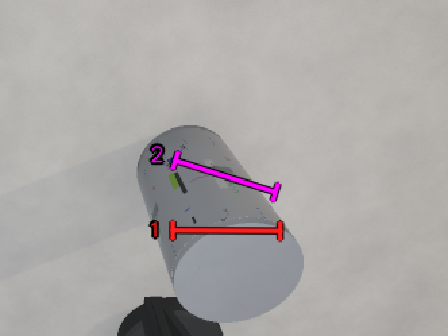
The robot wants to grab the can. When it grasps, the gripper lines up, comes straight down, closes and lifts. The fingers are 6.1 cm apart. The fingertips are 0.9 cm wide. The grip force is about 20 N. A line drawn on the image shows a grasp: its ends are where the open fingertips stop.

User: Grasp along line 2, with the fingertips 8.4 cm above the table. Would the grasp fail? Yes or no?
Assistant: Yes
